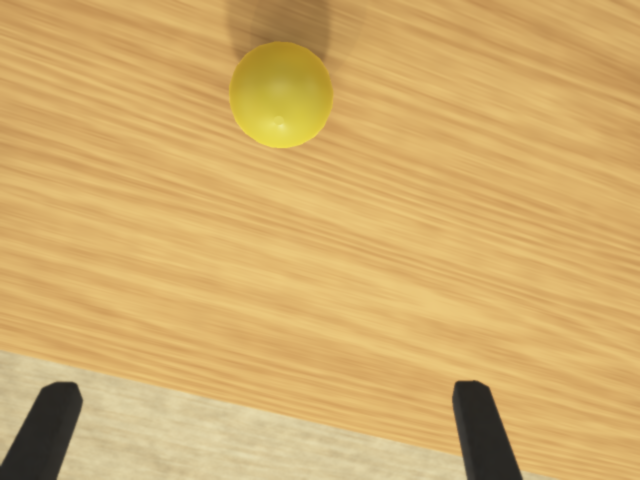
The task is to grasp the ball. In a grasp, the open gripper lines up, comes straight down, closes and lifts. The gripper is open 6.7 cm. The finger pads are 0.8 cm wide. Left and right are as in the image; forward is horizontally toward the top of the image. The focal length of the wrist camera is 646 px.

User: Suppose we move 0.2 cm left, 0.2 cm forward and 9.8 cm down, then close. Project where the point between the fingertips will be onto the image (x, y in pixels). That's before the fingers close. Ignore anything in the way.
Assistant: [279, 120]

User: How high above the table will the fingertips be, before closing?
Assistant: 3.1 cm

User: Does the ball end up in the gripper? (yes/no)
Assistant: no

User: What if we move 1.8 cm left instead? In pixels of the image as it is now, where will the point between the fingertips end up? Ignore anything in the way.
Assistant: [164, 391]

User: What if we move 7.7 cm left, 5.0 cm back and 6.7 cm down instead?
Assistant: [40, 319]
